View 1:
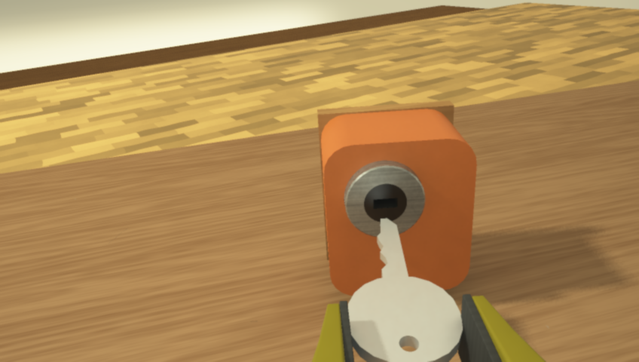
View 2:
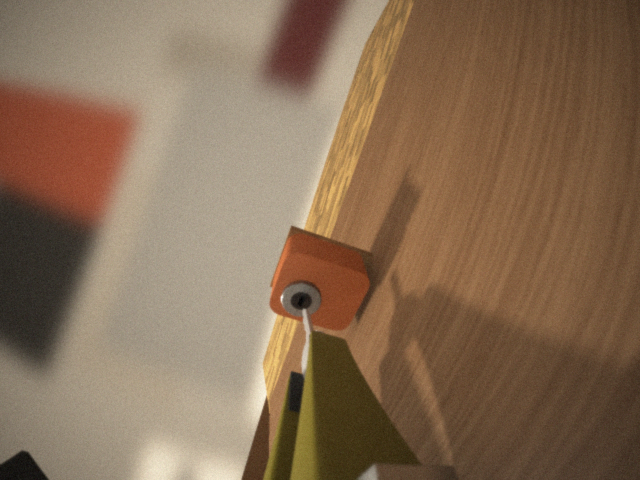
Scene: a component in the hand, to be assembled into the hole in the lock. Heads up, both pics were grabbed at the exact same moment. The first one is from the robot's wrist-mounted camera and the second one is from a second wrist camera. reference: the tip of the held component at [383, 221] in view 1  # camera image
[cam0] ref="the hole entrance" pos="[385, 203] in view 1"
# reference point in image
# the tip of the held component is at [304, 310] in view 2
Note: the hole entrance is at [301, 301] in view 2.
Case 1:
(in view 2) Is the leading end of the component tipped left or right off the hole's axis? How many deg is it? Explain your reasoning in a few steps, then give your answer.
Leading end at [304, 310]
10 mm back along its center line: [307, 322]
If it were straight, that would be at [304, 321]
The difference has a component of 2.7 px right
At about 1.93 px/mm, that's 2.7 / 1.93 = 1.4 mm
Its tail end leans asin(1.4 / 10) = 8° that way, so its leading end points left
Answer: 8° left
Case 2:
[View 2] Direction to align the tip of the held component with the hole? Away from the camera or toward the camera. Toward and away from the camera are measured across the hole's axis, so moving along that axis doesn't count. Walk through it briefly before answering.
View 2: leading end at [304, 310], hole at [301, 301]
View 1: leading end at [383, 221], hole at [385, 203]
Let g be the gap along the axis, d the offset away from view 2's camera, and s the offset to the right in view 2
s ≈ 2.0 mm
In view 2 it looks 4.9 mm out along the axis: 0.56 g + 0.83 d - 0.01 s = 4.9
In view 1 it looks -1.9 mm across the axis (right is positive): -1.0 d + 0.06 s = -1.9
Solving: g = 5.8 mm, d = 2.0 mm
Answer: Toward
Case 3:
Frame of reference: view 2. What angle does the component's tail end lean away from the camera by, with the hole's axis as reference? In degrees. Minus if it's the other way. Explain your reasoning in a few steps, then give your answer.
Leading end at [304, 310]
10 mm back along its center line: [307, 322]
If it were straight, that would be at [304, 321]
The difference has a component of 0.9 px away from the camera
At about 1.51 px/mm, that's 0.9 / 1.51 = 0.6 mm
Its tail end leans asin(0.6 / 10) = 3° that way, so its leading end points toward the camera
Answer: +3
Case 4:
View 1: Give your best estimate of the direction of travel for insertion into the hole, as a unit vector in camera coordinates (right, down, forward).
[-0.02, -0.41, 0.91]
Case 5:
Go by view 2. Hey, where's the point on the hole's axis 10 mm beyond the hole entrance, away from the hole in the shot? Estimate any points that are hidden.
[300, 311]
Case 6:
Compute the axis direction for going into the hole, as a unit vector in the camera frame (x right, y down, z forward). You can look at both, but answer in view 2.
[-0.03, -0.40, 0.92]
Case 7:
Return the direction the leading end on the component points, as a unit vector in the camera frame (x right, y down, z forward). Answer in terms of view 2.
[-0.16, -0.45, 0.88]
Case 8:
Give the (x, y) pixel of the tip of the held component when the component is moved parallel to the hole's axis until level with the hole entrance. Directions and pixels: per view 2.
[304, 304]
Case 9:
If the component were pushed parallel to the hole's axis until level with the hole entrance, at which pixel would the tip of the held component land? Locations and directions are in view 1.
[380, 211]
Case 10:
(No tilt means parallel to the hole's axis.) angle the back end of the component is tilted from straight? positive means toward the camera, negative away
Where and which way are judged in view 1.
-8°
